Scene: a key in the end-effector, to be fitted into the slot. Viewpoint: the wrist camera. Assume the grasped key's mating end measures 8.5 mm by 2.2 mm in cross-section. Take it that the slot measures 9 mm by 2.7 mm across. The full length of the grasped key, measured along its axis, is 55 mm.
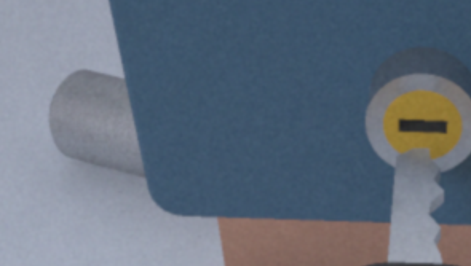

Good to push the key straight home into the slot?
Yes. It's lined up and straight, so slide it straight in.
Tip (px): (421, 153)
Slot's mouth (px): (422, 126)
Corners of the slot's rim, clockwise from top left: (398, 118), (447, 120), (447, 133), (398, 131)
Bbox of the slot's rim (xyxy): [398, 118, 447, 133]

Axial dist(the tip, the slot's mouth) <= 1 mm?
No
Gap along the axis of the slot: 0.0096 m
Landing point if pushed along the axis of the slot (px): (422, 125)
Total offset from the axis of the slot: 0.0000 m
